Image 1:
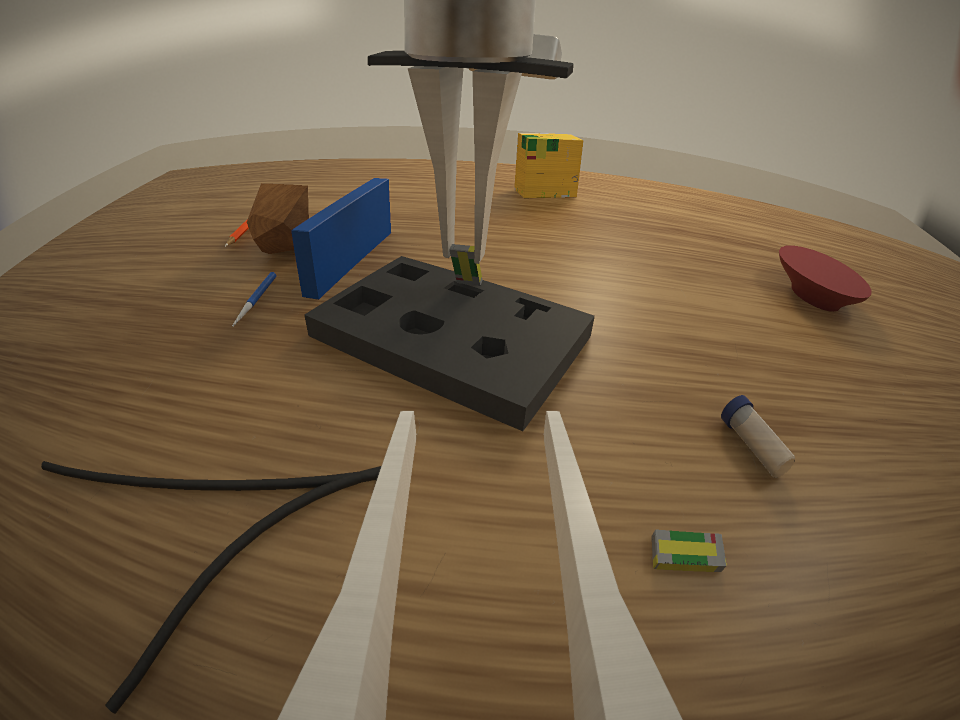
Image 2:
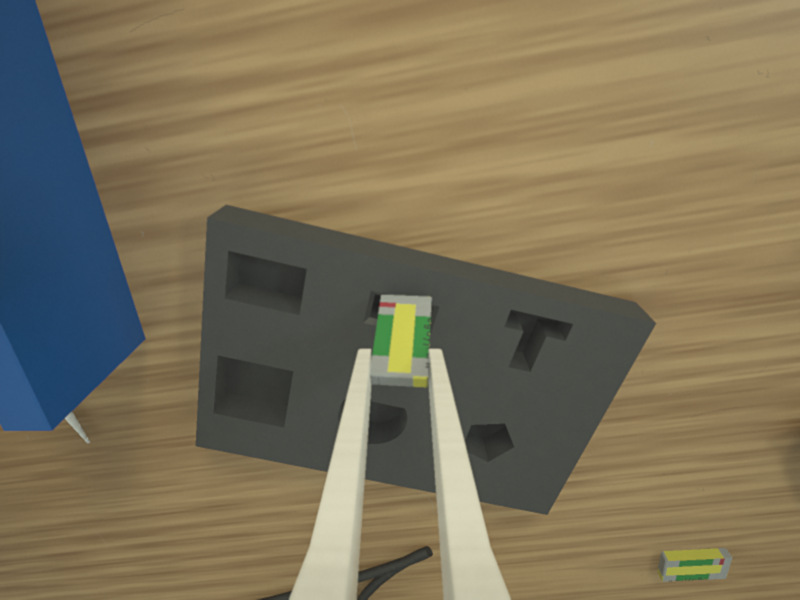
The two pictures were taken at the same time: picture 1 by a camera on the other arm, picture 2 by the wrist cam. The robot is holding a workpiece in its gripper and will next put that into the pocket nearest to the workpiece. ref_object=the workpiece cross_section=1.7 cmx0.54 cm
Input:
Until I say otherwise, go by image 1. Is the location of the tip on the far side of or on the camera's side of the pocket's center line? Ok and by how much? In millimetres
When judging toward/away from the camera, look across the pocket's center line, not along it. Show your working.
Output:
Image 1: tip at (469, 282), pocket at (463, 289)
Image 2: tip at (406, 300), pocket at (400, 314)
Let g be the gap along the axis, d the offset away from image 1's camera, and s the offset to the right in image 1
s ≈ 4.0 mm
In image 1 it looks 5.0 mm out along the axis: 0.87 g + 0.48 d = 5.0
In image 2 it looks -5.1 mm out along the axis: 0.47 g - 0.83 d - 0.31 s = -5.1
Solving: g = 2.4 mm, d = 6.0 mm
So: far side, 6.0 mm
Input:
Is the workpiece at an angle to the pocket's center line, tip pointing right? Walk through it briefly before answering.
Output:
Tip at (469, 282)
30 mm back along its center line: (463, 250)
If it were straight, that would be at (470, 242)
The difference has a component of 7.2 px left
At about 1.53 px/mm, that's 7.2 / 1.53 = 4.7 mm
Its back end leans asin(4.7 / 30) = 9° that way, so its tip points right
So: yes
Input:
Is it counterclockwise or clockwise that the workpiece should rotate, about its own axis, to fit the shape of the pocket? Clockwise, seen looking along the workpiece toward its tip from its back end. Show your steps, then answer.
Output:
Across its tip, its midline runs from (458, 280) to (480, 283)
Matched to the pocket, that would run from (460, 278) to (479, 285)
So it's rolled about 14° counterclockwise
So: clockwise
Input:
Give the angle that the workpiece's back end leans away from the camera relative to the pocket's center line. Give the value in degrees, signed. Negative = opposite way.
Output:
-19
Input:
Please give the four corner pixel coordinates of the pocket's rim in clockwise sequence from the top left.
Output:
(446, 287), (454, 282), (480, 290), (473, 296)
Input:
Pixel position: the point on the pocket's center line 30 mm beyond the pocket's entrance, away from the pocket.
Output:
(464, 249)
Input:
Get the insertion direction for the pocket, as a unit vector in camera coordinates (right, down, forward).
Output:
[-0.04, 0.79, 0.61]
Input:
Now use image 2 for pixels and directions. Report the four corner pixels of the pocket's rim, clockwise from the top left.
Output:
(374, 296), (433, 309), (426, 332), (369, 319)
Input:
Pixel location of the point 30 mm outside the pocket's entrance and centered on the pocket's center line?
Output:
(398, 362)
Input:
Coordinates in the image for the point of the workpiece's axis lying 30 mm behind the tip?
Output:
(399, 373)
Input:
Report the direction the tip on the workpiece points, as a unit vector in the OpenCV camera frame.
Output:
[0.08, -0.73, 0.68]
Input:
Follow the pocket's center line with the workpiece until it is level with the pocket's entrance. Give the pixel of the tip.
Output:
(406, 297)
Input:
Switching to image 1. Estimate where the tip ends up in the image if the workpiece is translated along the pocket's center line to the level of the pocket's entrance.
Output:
(469, 285)
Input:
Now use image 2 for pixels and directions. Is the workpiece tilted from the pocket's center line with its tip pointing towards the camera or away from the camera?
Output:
towards
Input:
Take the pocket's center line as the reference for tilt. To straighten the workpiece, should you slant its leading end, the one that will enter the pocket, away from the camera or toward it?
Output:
away
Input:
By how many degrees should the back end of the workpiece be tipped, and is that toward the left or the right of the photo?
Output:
2°, toward the right.
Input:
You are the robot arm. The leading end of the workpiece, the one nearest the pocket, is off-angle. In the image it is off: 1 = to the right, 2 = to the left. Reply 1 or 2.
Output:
1
